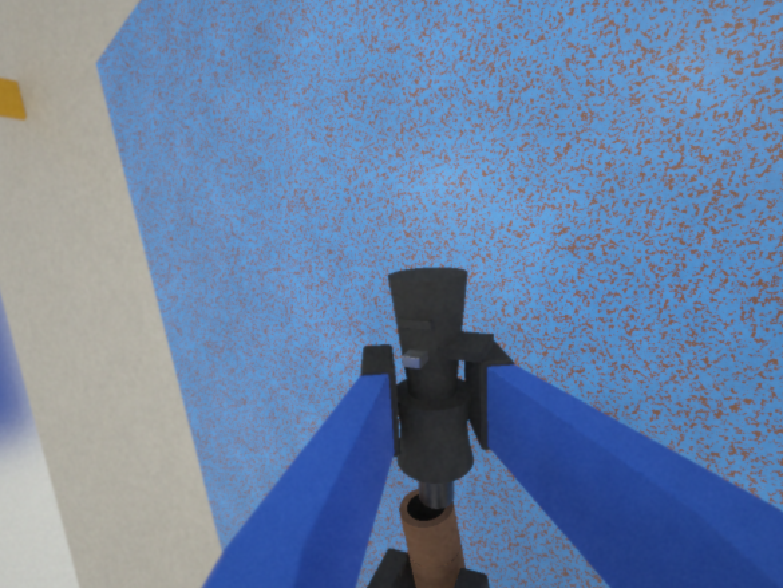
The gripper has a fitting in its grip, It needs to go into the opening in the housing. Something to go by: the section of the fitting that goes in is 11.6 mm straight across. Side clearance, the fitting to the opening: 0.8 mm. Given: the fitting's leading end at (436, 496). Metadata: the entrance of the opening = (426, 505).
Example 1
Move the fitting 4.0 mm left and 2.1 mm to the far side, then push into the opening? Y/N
No. Tilt the fitting's rear end 7.5° left, pivoting on its leading end. Then make that move, and push it straight in.
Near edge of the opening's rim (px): (428, 520)
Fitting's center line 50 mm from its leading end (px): (430, 352)
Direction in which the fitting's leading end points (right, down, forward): [0.06, 0.97, 0.23]
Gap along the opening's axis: 4.5 mm
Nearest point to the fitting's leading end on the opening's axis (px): (423, 494)
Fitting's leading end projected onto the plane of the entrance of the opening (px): (438, 507)
